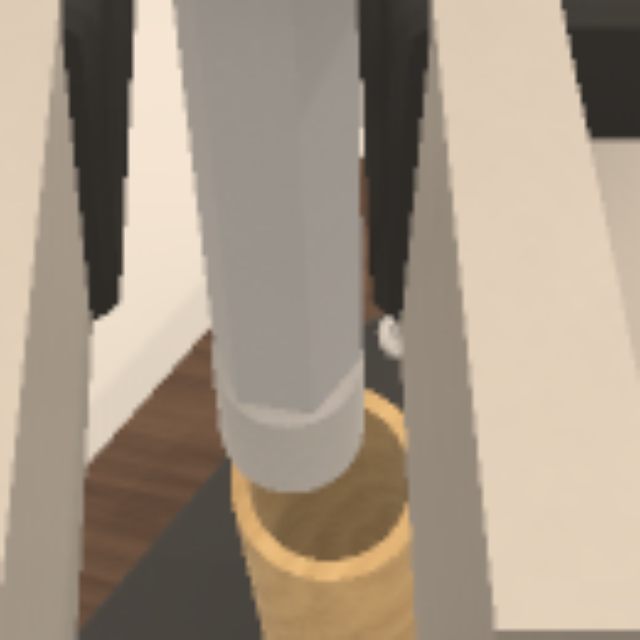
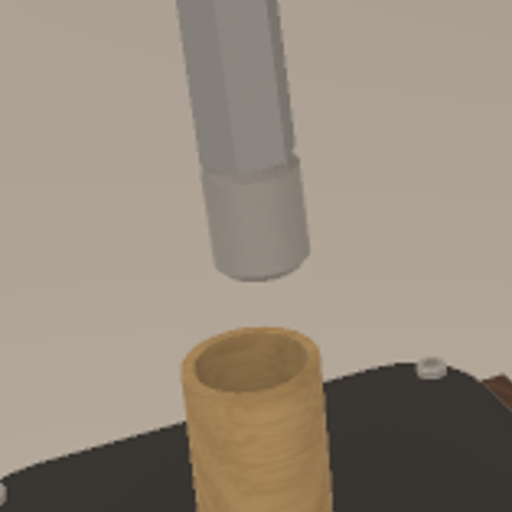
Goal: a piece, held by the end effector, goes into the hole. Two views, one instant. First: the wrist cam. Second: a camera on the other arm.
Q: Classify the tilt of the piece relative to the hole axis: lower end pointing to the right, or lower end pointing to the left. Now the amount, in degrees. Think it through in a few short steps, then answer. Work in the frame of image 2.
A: Lower end at (263, 265)
20 mm back along its center line: (236, 63)
If it were straight, that would be at (244, 65)
The difference has a component of 7.8 px to the left
At about 11.33 px/mm, that's 7.8 / 11.33 = 0.7 mm
Its upper end leans asin(0.7 / 20) = 2° that way, so its lower end points to the right
So: 2° right

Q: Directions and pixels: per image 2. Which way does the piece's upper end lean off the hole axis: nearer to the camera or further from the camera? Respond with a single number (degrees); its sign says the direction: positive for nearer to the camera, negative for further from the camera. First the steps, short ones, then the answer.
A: If it were straight, the piece would be seen about 63° from end-on
It's seen about 65° from end-on
Its upper end leans 65 - 63 = 2° further from the camera, so its lower end points nearer to the camera
So: -2
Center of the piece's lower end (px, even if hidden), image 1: (292, 427)
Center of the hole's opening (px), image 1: (329, 478)
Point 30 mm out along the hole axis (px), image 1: (293, 244)
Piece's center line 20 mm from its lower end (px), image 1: (281, 269)
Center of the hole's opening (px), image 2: (250, 361)
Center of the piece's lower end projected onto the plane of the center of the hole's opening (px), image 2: (272, 358)
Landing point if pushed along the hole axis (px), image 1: (304, 497)
